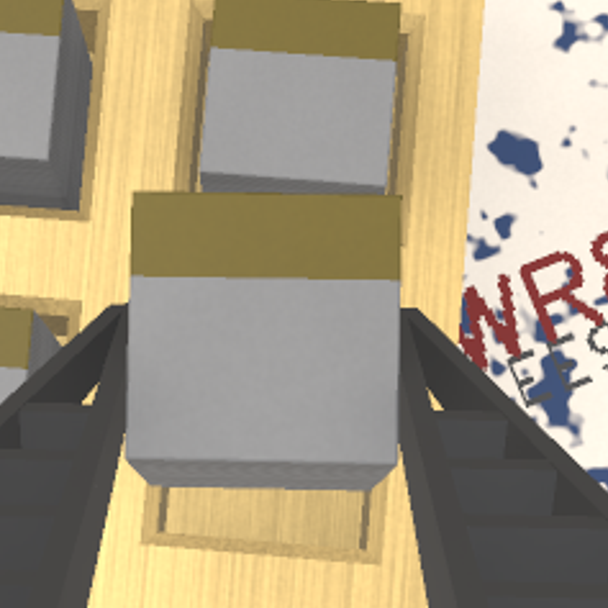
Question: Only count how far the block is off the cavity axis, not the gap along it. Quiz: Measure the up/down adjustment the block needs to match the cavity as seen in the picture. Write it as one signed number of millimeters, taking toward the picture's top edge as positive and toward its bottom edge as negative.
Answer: -2 mm

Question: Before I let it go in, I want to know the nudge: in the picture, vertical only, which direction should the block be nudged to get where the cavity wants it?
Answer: Down

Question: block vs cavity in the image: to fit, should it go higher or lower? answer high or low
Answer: low

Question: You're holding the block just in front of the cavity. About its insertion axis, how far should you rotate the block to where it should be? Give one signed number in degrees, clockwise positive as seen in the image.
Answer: +3.7°

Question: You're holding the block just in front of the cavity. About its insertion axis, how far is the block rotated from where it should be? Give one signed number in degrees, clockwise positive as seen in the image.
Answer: -3.7°

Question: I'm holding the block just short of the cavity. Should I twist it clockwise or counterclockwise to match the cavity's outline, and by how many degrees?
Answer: Clockwise, 3.7 degrees.

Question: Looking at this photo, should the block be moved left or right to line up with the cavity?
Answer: It should be moved right.
